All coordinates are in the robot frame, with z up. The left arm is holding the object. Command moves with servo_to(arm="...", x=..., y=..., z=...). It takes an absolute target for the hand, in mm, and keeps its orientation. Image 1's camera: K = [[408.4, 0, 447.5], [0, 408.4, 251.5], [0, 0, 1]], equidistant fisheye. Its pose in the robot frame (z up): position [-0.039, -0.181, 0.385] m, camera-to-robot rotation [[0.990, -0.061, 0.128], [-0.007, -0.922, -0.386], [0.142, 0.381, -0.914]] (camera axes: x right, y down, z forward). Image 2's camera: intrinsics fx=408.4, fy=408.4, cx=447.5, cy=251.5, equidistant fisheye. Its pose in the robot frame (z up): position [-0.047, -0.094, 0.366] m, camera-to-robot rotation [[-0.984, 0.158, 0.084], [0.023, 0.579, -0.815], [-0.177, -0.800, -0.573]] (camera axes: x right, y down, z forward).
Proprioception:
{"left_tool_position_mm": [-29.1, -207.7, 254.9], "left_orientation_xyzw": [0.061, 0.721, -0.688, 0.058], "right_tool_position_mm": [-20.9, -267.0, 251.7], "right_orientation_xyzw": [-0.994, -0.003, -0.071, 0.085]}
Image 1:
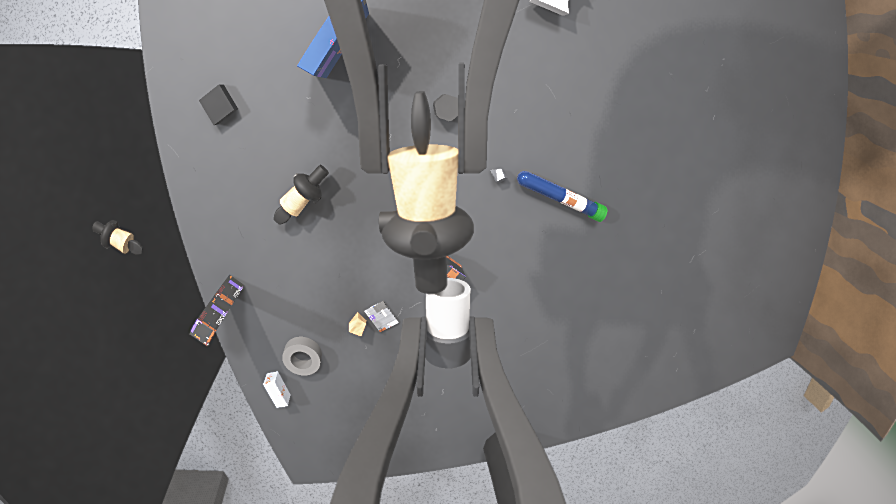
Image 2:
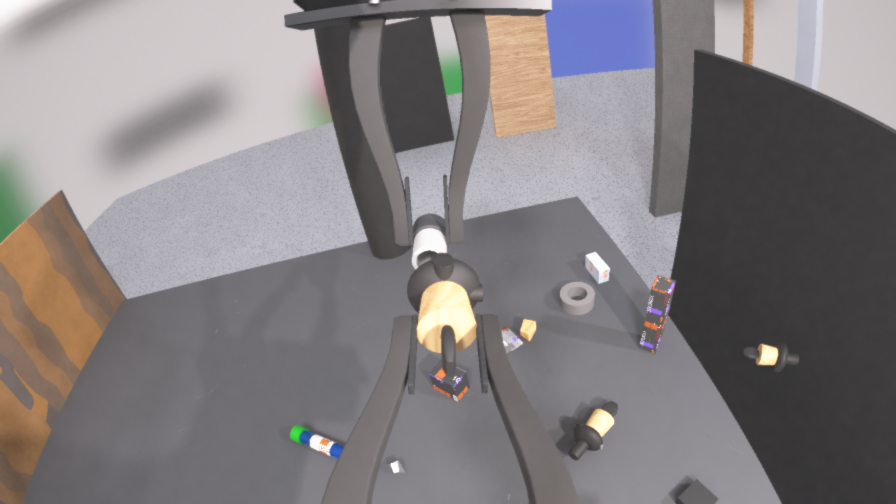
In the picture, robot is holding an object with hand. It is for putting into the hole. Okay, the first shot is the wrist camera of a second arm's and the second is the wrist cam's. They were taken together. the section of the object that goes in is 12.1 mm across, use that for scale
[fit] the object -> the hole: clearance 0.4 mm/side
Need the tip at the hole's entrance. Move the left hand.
servo_to(arm="left", x=-23.0, y=-209.1, z=255.8)
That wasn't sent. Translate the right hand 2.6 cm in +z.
servo_to(arm="right", x=-20.9, y=-267.0, z=277.7)
